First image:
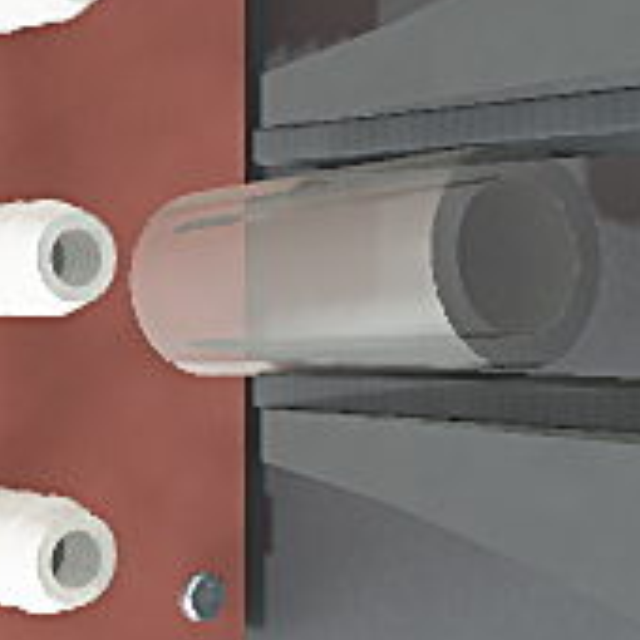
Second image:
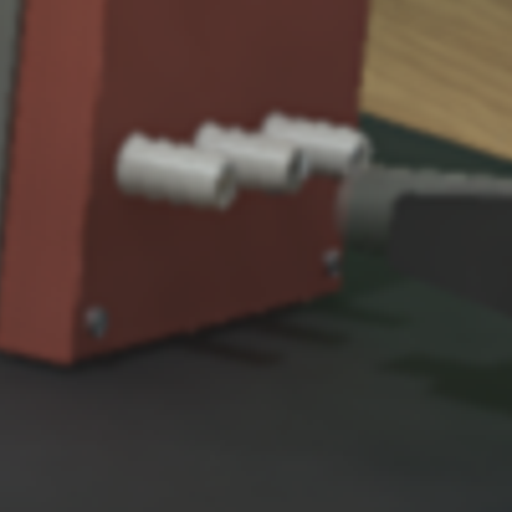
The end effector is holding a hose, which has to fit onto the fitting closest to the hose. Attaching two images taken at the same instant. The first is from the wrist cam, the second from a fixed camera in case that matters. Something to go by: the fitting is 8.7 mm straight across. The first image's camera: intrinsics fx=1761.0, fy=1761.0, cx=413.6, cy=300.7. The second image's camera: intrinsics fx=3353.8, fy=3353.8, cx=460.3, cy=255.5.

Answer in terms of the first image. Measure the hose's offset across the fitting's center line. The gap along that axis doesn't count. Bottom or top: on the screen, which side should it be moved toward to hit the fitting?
top
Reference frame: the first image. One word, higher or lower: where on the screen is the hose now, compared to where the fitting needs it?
lower
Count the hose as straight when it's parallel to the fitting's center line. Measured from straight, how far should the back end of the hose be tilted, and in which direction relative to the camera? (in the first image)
4°, away from the camera
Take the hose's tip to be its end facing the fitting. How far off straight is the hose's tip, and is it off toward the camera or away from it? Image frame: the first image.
4°, away from the camera
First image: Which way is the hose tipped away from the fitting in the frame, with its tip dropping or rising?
dropping
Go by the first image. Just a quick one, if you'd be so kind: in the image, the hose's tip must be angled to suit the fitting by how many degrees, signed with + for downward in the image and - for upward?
-3°
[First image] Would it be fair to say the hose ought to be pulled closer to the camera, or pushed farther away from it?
pulled
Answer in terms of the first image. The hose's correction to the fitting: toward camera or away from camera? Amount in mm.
Toward camera, 4 mm.
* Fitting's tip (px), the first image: (76, 257)
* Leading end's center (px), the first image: (208, 283)
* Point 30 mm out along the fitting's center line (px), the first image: (351, 248)
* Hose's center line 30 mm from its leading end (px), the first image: (496, 257)
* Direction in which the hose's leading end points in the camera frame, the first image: [-0.63, 0.04, 0.78]
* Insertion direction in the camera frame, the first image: [-0.69, 0.00, 0.72]
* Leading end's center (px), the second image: (352, 207)
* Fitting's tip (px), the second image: (295, 170)
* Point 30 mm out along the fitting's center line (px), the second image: (476, 204)
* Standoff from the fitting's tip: 11 mm
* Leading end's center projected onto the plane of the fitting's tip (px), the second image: (287, 195)
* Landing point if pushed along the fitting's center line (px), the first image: (118, 284)
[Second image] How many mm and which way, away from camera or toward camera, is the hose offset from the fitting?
1 mm toward the camera.
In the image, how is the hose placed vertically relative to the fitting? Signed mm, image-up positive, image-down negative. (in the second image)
-4 mm
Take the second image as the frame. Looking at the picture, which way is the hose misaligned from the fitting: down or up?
Down
